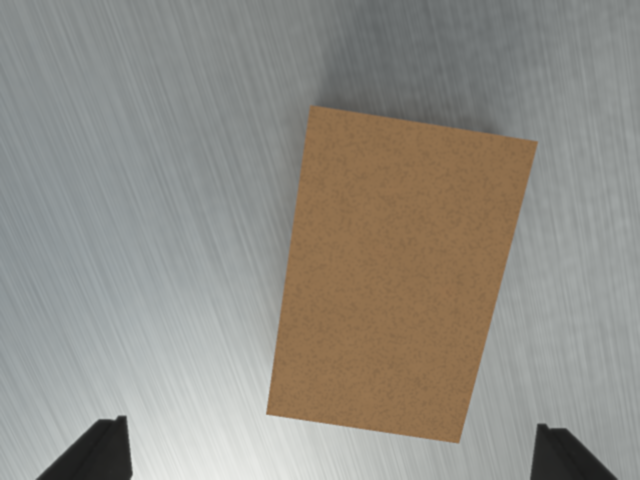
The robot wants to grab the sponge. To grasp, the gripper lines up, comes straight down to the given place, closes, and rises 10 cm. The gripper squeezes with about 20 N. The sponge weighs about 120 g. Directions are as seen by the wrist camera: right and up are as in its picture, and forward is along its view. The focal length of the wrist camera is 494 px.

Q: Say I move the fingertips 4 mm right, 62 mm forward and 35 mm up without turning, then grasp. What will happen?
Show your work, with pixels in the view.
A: Open fingertips: [215, 259] and [461, 262]
Their height above the table: 5 mm
Way in: a finger hits the sponge at [487, 262].
Answer: A finger hits the sponge on the way in.

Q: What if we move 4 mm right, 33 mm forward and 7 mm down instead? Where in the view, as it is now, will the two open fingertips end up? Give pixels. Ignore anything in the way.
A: [193, 420] and [494, 426]

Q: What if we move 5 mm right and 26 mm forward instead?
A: [191, 401] and [508, 407]

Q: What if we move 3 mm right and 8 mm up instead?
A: [145, 405] and [546, 412]
